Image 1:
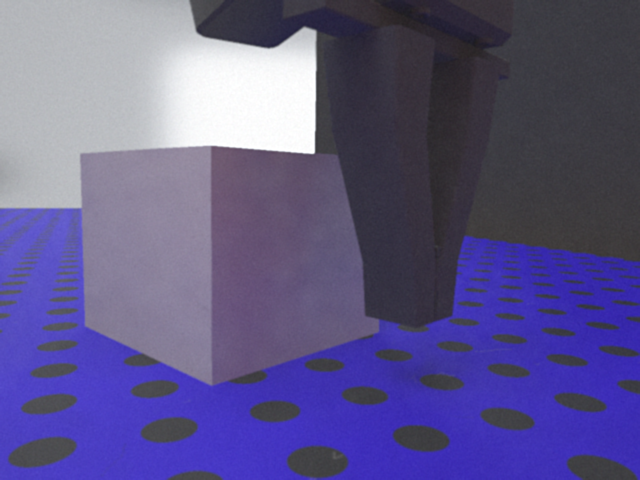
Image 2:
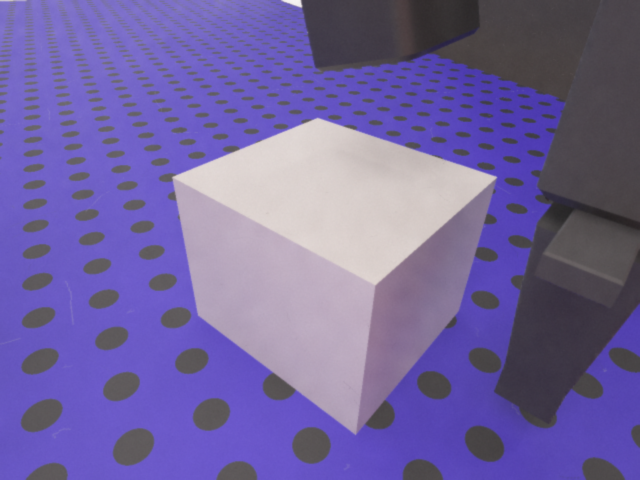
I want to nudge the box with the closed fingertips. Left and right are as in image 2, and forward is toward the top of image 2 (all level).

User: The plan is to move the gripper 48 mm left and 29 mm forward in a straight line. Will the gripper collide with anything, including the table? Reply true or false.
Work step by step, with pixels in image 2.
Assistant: Path of the gripper's tip: [530, 388] to [380, 322]
Height above the table: 22 mm to 22 mm
After 33 mm, a finger hits the box at [400, 261].
Answer: true
